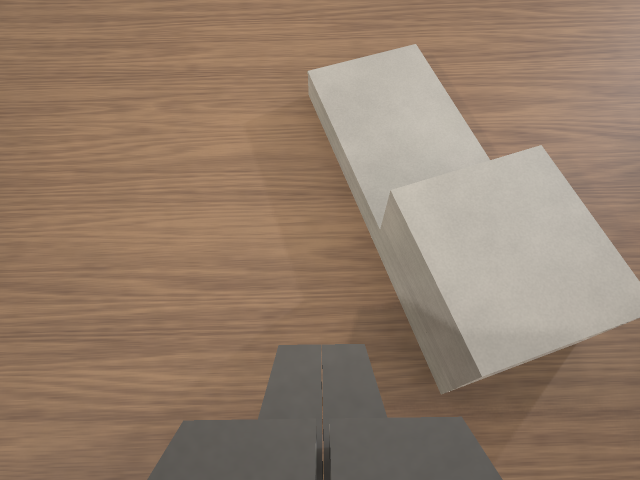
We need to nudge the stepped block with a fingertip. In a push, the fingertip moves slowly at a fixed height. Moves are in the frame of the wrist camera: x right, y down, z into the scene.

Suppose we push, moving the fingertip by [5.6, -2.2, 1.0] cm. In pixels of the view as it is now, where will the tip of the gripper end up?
[493, 300]

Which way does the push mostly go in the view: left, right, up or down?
right

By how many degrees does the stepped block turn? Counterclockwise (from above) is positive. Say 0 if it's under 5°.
20

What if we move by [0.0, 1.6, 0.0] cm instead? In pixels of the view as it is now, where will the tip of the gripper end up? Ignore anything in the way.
[322, 430]

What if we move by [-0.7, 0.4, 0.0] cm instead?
[298, 391]
